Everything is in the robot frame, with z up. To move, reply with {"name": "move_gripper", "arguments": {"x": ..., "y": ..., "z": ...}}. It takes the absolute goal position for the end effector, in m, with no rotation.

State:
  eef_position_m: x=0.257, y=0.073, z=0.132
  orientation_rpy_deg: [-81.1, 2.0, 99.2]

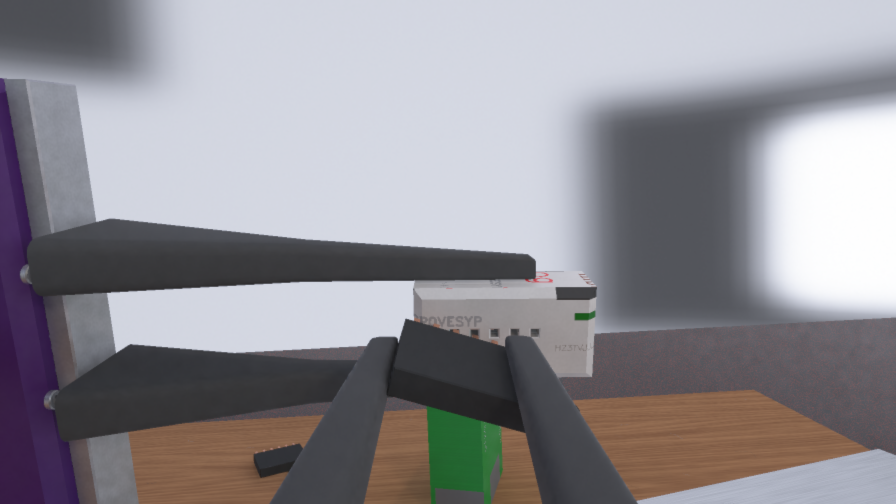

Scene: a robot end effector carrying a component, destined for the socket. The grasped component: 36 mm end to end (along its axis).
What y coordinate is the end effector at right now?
0.073 m
